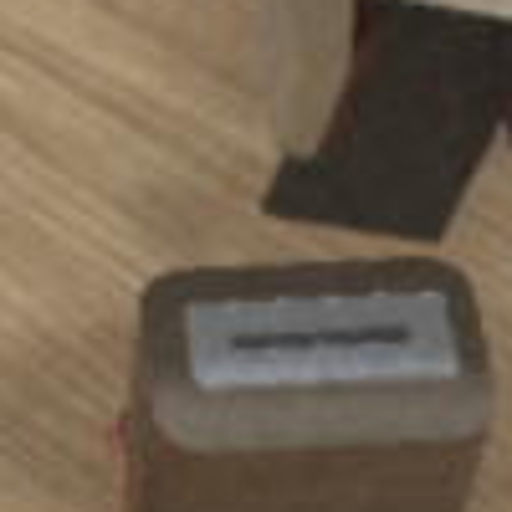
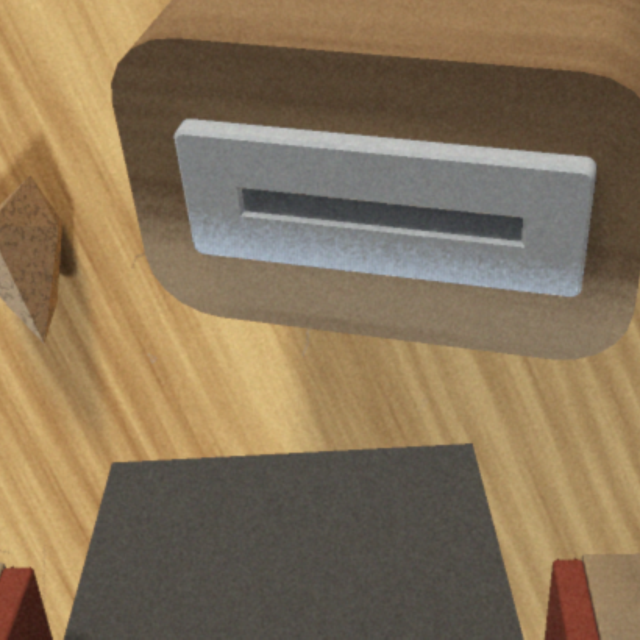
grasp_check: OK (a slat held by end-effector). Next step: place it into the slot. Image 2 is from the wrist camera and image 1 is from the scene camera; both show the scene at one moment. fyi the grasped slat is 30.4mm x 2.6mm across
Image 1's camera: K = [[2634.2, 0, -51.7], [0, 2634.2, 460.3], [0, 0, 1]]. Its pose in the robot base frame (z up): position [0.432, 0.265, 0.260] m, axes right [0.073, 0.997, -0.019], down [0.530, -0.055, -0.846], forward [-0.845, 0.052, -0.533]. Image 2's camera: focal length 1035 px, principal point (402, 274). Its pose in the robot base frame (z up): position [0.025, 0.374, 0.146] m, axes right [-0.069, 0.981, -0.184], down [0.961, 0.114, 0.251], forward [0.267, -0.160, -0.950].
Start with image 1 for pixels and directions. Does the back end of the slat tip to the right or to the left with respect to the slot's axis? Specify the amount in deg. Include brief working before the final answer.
Leading end at (350, 226)
30 mm back along its center line: (423, 71)
If it were straight, that would be at (378, 100)
The difference has a component of 37.8 px to the right
At about 6.73 px/mm, that's 37.8 / 6.73 = 5.6 mm
Its back end leans asin(5.6 / 30) = 11° that way, so its leading end points to the left
So: Right, 11 deg

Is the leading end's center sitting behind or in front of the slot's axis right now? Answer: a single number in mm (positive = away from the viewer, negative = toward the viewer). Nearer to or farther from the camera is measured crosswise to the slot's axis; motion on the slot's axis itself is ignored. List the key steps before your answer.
Image 1: leading end at (350, 226), slot at (321, 337)
Image 2: leading end at (295, 464), slot at (378, 216)
Let g be the gap along the axis, d the offset away from image 1's camera, and s the offset to the right in image 1
s ≈ 0.6 mm
In image 1 it looks 18.1 mm out along the axis: 0.6 g + 0.8 d = 18.1
In image 2 it looks 22.3 mm out along the axis: 0.62 g - 0.78 d + 0.02 s = 22.3
Solving: g = 33.1 mm, d = -2.2 mm
So: -2.2

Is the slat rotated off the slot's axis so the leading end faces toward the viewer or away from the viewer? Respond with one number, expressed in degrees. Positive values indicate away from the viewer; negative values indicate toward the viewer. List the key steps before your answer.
If it were straight, the slat would be seen about 39° from end-on
It's seen about 59° from end-on
Its back end leans 59 - 39 = 20° away from the viewer, so its leading end points toward the viewer
So: -20

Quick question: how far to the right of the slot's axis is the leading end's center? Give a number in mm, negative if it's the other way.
0.6
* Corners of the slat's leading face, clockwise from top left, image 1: (259, 206), (435, 236), (439, 246), (263, 216)
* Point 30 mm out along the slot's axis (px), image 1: (346, 227)
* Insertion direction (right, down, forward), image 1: [-0.01, 0.55, 0.84]
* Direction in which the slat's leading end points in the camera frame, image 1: [-0.27, 0.73, 0.63]
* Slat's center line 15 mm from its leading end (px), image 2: (294, 587)
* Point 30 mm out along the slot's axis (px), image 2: (304, 420)
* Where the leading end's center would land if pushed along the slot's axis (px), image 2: (378, 233)
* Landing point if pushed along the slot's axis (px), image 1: (322, 348)

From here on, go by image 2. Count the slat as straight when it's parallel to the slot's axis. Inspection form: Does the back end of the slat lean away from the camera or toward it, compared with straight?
The back end leans 19° toward the camera.

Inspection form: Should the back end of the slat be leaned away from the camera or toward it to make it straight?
The back end should be leaned 19° away from the camera.
